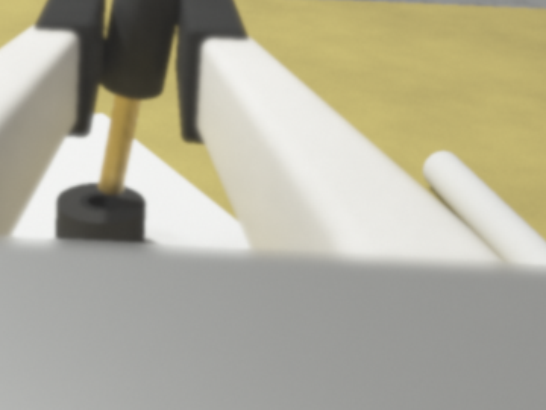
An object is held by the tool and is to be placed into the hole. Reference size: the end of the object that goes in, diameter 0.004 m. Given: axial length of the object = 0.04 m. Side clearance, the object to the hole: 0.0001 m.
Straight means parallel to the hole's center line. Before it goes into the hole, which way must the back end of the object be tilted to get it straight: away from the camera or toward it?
The back end must be tilted 8° away from the camera.
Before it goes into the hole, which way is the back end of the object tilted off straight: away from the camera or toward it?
The back end is tilted 8° toward the camera.
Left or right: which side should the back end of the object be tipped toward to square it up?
Left
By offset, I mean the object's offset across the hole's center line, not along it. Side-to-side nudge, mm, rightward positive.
-1.3 mm
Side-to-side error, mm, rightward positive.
1.3 mm
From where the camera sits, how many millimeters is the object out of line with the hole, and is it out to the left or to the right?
1.3 mm, to the right
